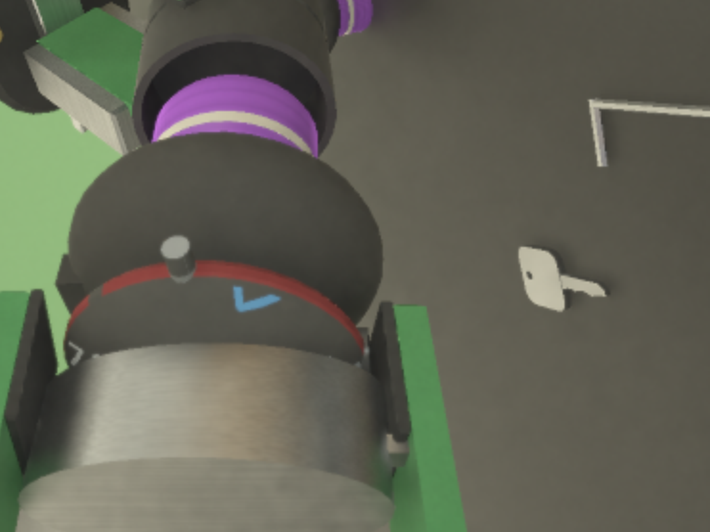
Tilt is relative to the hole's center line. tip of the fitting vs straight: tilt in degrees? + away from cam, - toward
-2.3°

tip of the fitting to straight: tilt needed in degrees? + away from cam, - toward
+2.3°

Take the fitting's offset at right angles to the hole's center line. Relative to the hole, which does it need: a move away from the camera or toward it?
toward

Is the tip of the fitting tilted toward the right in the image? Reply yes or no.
yes
